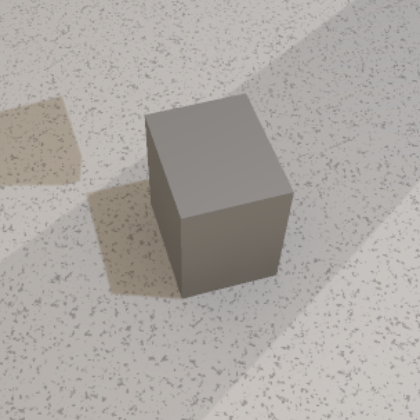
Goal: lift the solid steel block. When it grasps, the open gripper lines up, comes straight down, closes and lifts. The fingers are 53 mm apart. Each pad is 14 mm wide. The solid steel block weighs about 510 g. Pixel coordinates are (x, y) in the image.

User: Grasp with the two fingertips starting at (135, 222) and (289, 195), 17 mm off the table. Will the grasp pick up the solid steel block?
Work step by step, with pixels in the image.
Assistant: Way in: clear.
The fingers overlap it by 29 mm from their tips.
Width at the pads: 34 mm
Once gripped, the pads press on it head-on.
Weight: about 510 g
Center of mass: (213, 198), 1 mm horizontally from the middle of where it's gripped
The pads can hold that.
Answer: Yes.
